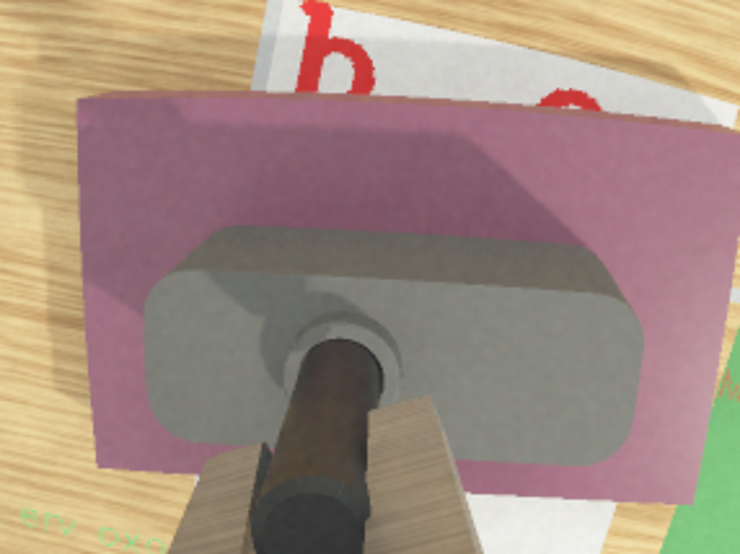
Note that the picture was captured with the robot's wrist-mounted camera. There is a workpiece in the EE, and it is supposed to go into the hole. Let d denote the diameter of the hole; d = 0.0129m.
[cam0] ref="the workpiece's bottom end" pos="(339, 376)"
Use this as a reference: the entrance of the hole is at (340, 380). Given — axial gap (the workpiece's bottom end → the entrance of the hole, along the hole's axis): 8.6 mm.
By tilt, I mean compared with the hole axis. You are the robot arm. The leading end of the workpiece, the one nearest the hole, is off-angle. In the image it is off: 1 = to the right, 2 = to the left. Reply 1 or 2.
2
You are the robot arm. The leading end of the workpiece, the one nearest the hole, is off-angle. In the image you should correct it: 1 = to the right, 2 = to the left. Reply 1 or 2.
1
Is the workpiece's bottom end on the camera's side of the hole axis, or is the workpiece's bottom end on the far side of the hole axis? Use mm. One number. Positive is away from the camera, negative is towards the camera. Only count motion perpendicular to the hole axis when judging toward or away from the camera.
-4
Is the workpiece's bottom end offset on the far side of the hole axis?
no
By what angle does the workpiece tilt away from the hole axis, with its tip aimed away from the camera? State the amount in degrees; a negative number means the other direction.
+6
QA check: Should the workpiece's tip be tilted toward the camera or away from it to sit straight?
The tip should be tilted 6° toward the camera.
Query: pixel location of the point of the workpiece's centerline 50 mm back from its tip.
(313, 532)
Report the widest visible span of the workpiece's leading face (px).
63 px
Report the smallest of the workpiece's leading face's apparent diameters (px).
61 px
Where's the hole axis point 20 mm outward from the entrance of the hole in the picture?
(323, 436)
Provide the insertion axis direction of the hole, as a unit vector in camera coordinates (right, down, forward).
[0.02, -0.39, 0.92]
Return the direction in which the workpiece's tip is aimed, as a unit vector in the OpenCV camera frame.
[-0.05, -0.31, 0.95]
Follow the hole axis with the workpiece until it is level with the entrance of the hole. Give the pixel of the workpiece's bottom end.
(346, 356)
